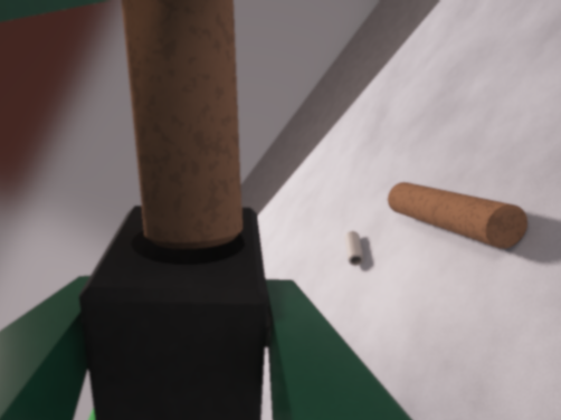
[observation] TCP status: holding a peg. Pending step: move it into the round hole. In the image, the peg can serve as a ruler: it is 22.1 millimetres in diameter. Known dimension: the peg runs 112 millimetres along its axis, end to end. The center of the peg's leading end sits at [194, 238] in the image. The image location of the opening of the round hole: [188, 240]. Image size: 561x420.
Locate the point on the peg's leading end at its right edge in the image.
[234, 235]

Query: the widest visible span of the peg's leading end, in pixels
81 px

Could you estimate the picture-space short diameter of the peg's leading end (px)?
19 px

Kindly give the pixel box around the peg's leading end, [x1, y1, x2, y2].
[153, 229, 234, 248]

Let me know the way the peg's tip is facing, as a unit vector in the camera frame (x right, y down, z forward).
[0.05, 0.95, 0.30]

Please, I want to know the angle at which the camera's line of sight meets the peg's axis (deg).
77°

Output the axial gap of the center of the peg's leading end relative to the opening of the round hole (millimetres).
1.6 mm

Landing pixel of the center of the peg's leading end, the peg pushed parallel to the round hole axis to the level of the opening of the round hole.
[194, 244]

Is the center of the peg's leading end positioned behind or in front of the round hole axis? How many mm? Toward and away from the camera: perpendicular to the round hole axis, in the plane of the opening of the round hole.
In front, 2.3 mm

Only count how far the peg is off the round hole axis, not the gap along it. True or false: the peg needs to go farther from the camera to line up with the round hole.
True

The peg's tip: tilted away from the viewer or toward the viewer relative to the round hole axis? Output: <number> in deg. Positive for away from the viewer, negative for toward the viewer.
-9

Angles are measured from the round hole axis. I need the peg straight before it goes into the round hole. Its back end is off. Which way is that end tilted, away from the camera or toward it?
Away from the camera.

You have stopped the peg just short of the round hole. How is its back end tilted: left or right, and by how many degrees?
Left, 3°

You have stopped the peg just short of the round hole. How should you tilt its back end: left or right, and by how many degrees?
Right, 3°

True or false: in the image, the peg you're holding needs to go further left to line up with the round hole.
True

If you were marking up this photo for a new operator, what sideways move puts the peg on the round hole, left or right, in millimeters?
Left, 1.2 mm

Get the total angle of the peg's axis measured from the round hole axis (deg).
9°
